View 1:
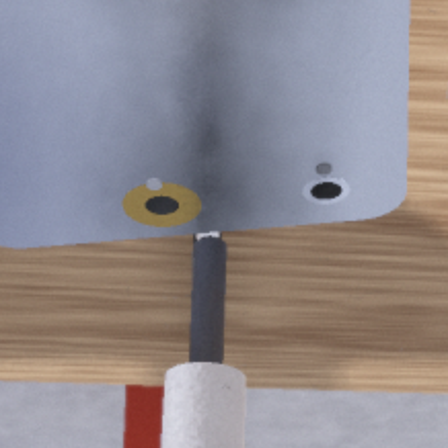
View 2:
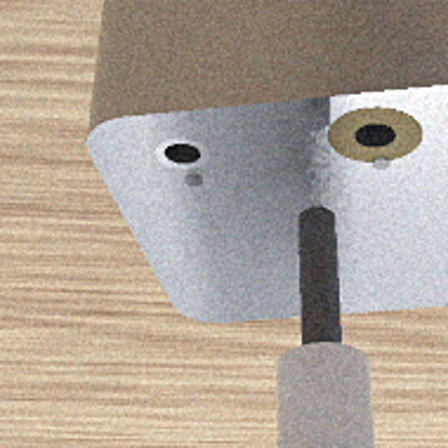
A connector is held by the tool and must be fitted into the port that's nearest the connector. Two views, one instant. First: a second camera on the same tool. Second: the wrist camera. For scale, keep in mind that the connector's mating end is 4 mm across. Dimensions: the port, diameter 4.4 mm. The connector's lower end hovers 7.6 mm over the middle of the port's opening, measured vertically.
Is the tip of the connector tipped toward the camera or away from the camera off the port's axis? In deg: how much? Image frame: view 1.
Toward, 3°

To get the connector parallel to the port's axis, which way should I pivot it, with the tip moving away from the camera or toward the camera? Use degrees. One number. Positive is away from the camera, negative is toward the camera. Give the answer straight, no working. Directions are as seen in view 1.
3

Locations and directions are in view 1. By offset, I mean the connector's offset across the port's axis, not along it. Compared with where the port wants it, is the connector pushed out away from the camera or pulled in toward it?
Pulled in
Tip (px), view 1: [210, 241]
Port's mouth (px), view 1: [161, 205]
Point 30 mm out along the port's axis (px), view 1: [156, 422]
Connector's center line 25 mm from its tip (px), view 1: [203, 436]
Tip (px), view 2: [316, 213]
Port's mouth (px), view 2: [375, 135]
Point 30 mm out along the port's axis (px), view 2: [381, 396]
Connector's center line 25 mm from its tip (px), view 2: [325, 431]
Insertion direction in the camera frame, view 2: [0.00, -0.84, 0.54]
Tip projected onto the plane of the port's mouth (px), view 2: [316, 153]
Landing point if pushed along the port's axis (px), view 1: [210, 190]

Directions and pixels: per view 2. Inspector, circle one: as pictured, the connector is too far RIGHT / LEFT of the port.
Left
